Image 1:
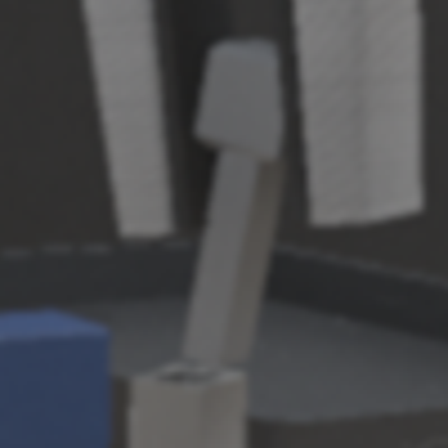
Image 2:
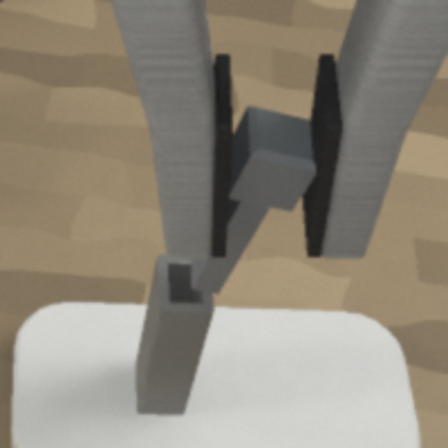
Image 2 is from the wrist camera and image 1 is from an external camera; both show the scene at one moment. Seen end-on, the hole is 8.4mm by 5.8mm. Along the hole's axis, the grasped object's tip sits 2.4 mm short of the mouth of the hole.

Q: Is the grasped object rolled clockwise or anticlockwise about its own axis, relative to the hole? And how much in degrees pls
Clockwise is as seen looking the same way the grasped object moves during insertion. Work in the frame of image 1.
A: Clockwise, 3°

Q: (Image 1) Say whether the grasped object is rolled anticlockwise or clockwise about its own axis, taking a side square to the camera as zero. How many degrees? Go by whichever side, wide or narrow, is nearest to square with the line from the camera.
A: Hard to tell from this view: somewhere between 44° clockwise and 10° clockwise. A closer look or another angle would help.

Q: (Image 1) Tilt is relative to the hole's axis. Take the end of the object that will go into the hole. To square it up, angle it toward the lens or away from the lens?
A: Toward the lens

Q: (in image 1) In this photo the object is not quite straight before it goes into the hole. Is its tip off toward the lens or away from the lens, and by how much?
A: Away from the lens, 4°

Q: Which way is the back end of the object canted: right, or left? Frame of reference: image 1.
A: It's canted right.

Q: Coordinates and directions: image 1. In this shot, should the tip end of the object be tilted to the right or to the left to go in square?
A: It should be tilted to the right.

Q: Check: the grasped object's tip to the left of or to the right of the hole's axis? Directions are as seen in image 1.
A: Right

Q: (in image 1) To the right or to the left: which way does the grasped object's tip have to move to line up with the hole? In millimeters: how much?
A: Left, 2.9 mm

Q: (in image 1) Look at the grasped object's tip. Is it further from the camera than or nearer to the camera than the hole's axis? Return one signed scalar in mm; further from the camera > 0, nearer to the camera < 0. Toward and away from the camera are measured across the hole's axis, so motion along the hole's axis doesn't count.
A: -1.1

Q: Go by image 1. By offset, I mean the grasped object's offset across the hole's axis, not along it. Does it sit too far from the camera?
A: No.

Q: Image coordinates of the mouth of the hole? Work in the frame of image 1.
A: x=189, y=376

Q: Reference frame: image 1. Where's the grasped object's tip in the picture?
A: x=215, y=358

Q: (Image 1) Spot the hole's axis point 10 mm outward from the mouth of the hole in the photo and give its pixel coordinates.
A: x=192, y=290

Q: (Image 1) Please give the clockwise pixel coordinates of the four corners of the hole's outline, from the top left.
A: x=151, y=379, x=183, y=368, x=227, y=373, x=196, y=384

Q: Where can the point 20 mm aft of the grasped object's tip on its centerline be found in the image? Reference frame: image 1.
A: x=248, y=189

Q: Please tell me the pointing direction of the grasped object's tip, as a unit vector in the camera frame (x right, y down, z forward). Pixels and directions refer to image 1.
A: [-0.18, 0.92, 0.34]

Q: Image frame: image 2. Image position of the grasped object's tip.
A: x=205, y=274

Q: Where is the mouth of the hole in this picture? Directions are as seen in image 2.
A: x=185, y=283

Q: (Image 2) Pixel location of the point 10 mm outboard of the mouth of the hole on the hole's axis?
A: x=193, y=247

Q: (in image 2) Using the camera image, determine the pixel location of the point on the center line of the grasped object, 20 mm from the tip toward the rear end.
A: x=246, y=201

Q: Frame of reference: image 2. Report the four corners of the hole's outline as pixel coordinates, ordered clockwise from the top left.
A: x=167, y=263, x=200, y=264, x=203, y=304, x=169, y=302

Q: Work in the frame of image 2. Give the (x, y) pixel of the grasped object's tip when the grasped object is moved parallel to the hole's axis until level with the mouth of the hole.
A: x=202, y=282

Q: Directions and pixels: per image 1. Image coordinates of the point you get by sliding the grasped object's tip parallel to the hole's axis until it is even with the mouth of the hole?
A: x=214, y=379

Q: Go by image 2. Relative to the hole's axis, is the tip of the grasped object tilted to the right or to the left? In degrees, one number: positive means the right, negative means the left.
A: -10

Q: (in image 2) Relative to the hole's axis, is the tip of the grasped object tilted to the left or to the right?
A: Left
